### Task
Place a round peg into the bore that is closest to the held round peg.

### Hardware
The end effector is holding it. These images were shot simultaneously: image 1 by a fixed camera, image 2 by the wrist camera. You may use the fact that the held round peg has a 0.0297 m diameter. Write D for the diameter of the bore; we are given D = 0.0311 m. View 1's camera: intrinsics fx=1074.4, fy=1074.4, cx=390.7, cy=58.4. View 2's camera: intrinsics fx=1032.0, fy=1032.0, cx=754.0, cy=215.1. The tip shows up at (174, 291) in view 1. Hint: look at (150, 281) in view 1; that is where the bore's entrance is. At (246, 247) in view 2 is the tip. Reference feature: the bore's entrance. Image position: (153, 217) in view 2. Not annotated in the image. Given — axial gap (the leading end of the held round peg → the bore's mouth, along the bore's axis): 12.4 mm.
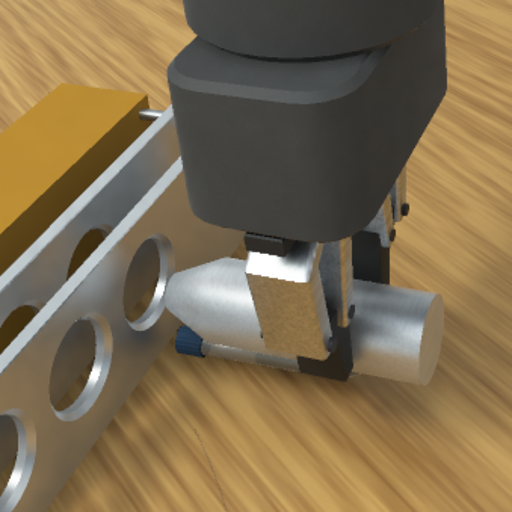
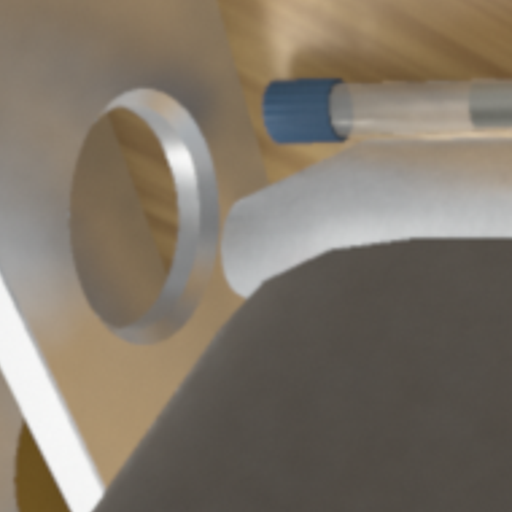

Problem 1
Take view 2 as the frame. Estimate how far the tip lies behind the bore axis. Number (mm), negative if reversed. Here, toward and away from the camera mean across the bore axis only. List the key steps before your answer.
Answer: View 2: tip at (246, 247), bore at (153, 217)
View 1: tip at (174, 291), bore at (150, 281)
Let g be the gap along the axis, d the offset away from view 2's camera, and s the offset downward in view 2
s ≈ 4.1 mm
In view 2 it looks 11.2 mm out along the axis: 0.86 g + 0.5 d - 0.01 s = 11.2
In view 1 it looks 1.8 mm across the axis (down is positive): 0.98 d + 0.19 s = 1.8
Solving: g = 12.5 mm, d = 1.0 mm
Answer: +1.0
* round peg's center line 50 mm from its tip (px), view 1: (304, 315)
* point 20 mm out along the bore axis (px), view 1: (199, 291)
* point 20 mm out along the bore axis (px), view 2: (298, 217)
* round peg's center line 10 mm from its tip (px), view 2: (318, 246)
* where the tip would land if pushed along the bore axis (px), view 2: (157, 247)
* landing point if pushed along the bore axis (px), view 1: (143, 285)
